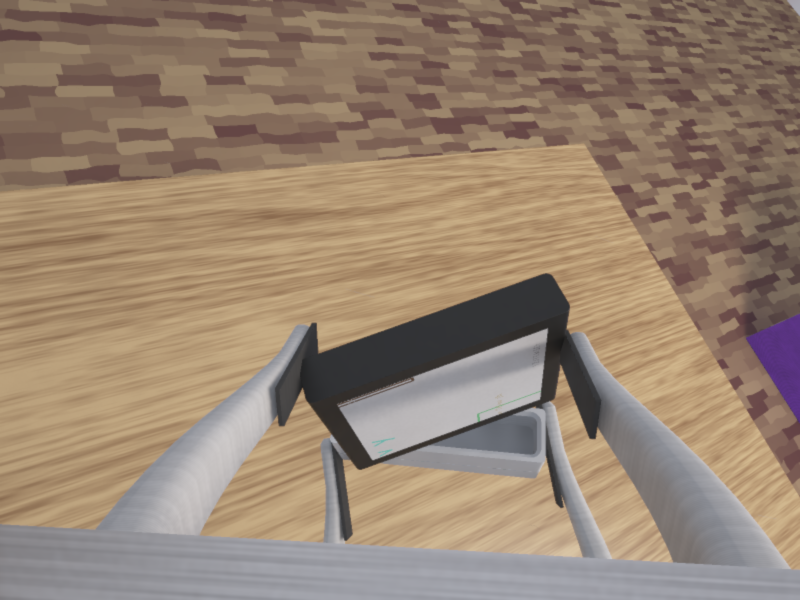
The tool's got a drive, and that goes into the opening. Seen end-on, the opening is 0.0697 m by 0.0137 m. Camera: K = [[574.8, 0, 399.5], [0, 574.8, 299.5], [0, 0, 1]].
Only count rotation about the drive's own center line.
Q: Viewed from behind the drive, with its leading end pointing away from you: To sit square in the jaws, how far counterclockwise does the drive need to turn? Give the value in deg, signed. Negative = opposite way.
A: -21

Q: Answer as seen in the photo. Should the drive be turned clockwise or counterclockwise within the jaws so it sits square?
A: Clockwise

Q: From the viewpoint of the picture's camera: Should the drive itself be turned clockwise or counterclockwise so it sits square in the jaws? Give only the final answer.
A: Clockwise
